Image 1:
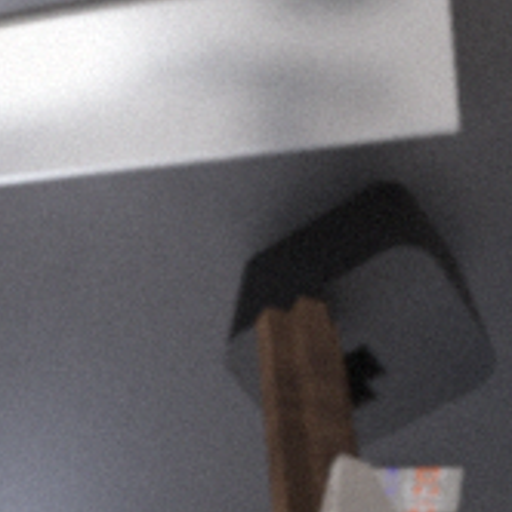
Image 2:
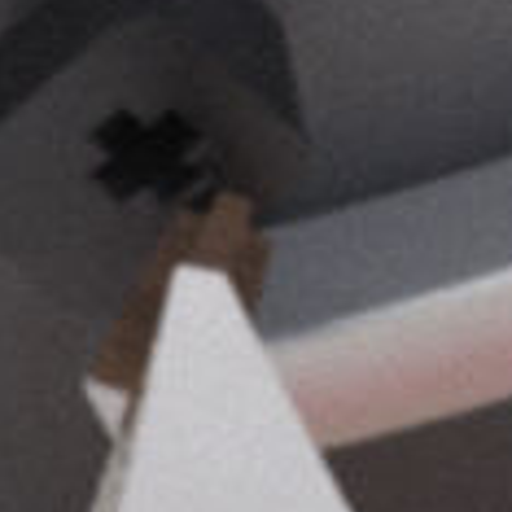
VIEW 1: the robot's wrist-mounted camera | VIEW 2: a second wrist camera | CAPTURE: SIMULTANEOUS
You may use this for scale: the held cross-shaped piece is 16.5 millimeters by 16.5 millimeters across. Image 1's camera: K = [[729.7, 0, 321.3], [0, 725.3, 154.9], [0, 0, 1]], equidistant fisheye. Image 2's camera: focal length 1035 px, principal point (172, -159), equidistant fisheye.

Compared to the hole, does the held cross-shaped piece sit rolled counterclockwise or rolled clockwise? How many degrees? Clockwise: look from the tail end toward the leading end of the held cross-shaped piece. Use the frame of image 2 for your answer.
30.9° counterclockwise
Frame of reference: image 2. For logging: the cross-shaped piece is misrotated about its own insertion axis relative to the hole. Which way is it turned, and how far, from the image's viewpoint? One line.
counterclockwise 30.9 degrees
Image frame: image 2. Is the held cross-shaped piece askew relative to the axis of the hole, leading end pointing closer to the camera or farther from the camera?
Farther
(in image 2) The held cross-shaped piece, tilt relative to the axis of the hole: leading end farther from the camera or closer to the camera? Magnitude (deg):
19.1° farther
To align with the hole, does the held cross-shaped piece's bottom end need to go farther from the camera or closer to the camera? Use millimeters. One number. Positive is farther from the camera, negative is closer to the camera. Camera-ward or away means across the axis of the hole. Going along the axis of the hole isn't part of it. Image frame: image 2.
-14
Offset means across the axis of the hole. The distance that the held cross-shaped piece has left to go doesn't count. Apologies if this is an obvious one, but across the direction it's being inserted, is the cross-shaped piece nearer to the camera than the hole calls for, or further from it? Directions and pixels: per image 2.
further
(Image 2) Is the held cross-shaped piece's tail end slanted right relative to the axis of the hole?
No
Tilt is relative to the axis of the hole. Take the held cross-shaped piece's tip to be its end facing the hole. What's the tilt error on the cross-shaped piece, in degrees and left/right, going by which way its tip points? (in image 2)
10.3° right
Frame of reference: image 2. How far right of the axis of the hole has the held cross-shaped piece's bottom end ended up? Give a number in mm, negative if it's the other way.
12
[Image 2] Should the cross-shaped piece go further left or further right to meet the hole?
left
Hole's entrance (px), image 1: (340, 377)
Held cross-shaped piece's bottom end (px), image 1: (296, 324)
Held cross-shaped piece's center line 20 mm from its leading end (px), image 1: (306, 400)
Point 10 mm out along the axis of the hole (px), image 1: (341, 403)
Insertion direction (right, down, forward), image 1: [0.00, -0.29, 0.96]
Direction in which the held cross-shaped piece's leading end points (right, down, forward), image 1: [-0.12, -0.60, 0.79]
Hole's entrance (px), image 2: (146, 161)
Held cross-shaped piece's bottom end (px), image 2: (222, 239)
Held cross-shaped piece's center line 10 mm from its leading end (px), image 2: (214, 260)
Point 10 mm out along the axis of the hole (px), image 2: (145, 197)
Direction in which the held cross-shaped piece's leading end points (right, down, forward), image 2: [0.18, 0.04, 0.98]
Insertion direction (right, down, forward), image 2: [0.00, -0.29, 0.96]
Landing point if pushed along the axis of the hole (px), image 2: (222, 228)
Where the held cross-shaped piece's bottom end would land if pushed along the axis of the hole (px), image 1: (297, 317)
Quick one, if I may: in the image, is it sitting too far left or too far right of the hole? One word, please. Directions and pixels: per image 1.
left
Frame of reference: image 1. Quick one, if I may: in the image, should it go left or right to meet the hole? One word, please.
right
